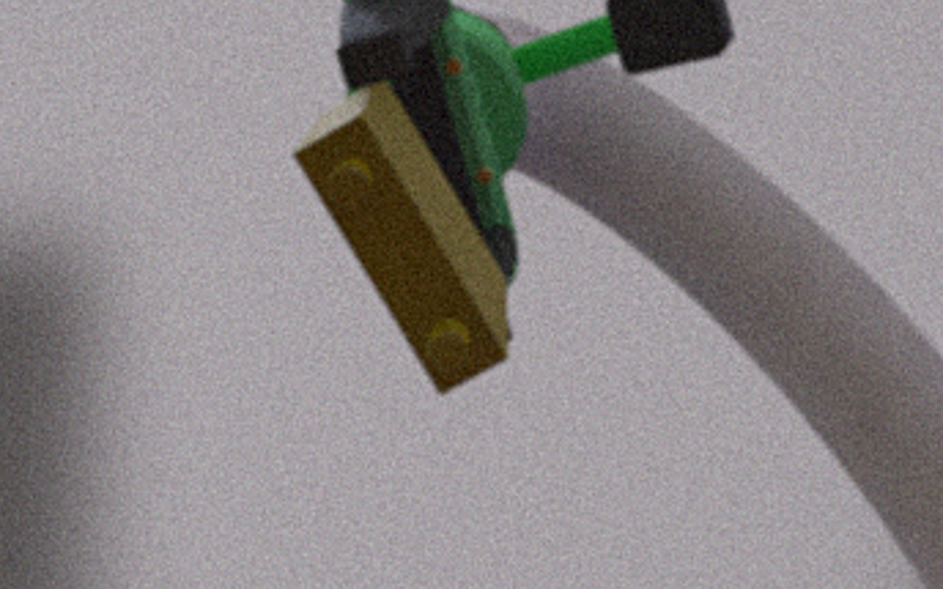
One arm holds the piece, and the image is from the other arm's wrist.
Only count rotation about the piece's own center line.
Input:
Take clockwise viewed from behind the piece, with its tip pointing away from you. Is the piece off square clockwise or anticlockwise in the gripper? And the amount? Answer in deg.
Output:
15 degrees clockwise
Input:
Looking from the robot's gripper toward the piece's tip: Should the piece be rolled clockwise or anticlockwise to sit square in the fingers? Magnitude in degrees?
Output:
15 degrees anticlockwise
